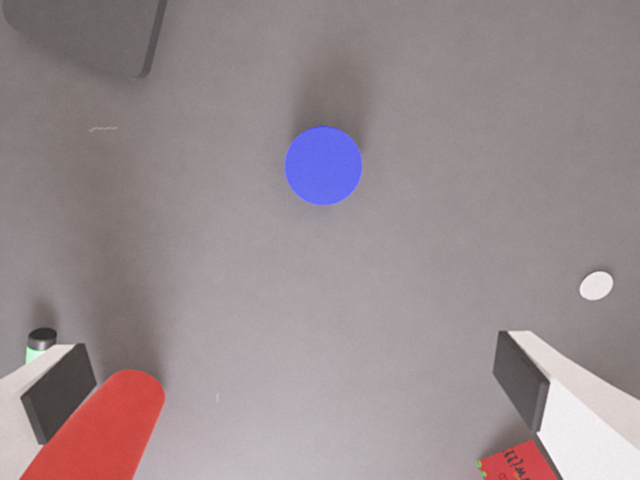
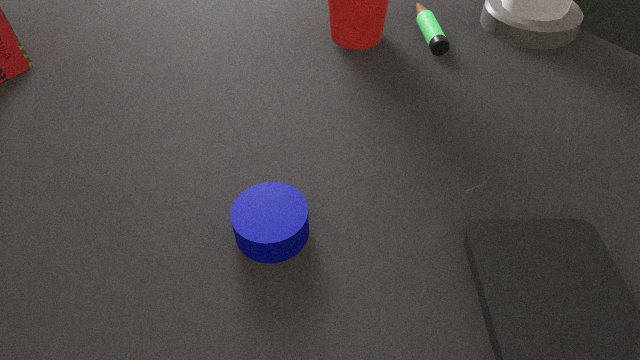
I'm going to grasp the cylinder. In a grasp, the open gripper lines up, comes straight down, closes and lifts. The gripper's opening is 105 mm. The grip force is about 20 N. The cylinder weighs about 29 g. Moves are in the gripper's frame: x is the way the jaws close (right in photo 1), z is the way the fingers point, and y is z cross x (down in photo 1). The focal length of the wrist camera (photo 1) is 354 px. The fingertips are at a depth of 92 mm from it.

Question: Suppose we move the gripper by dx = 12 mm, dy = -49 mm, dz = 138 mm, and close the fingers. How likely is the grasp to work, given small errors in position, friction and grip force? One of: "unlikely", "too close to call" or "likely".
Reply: too close to call

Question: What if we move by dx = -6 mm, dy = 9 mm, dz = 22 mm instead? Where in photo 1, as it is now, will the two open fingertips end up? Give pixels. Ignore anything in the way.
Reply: (120, 343) and (440, 333)

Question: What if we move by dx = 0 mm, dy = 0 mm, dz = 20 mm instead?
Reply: (131, 321) and (464, 311)
